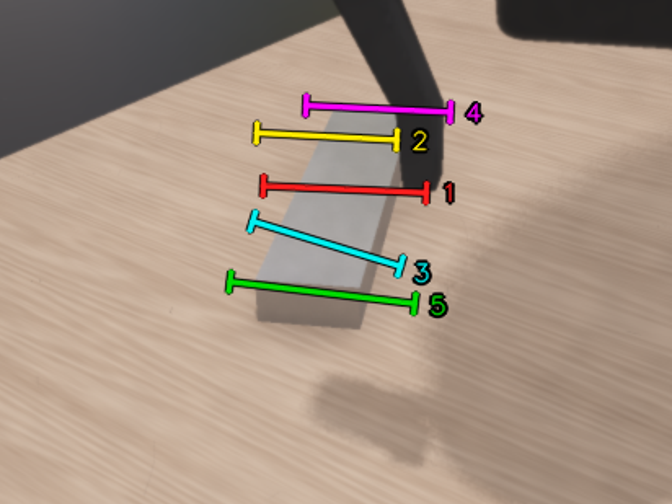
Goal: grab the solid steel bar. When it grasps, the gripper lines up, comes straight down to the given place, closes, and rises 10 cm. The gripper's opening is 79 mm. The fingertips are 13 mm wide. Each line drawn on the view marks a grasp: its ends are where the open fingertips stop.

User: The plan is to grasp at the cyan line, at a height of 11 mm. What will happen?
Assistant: It swings in the fingers, since they grip too far from its center of mass.
